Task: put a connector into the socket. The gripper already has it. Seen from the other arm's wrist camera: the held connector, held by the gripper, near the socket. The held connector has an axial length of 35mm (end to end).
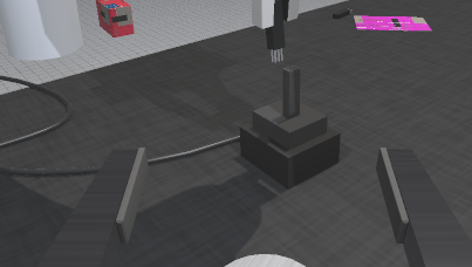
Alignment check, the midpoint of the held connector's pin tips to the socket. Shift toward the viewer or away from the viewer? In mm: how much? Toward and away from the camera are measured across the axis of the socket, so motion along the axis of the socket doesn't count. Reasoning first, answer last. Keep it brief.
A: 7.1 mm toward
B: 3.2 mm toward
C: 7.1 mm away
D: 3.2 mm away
Tip at (277, 61), socket at (291, 68)
Gap along the axis ≈ 7.6 mm
Pushed straight in, it lands at (277, 73)
Its miss has a component of 4.7 px toward the viewer
Scale that way ≈ 0.66 px/mm
Offset = 4.7 / 0.66 = 7.1 mm
=> C
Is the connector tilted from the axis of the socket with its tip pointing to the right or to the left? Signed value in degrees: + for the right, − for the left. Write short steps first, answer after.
Tip at (277, 61)
20 mm back along its center line: (274, 27)
If it were straight, that would be at (277, 28)
The difference has a component of 2.9 px to the left
At about 1.75 px/mm, that's 2.9 / 1.75 = 1.7 mm
Its tail end leans asin(1.7 / 20) = 5° that way, so its tip points to the right
=> 5
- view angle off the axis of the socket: 67 degrees
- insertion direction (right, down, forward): [0.01, 0.91, 0.41]
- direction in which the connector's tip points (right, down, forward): [0.09, 0.96, 0.27]
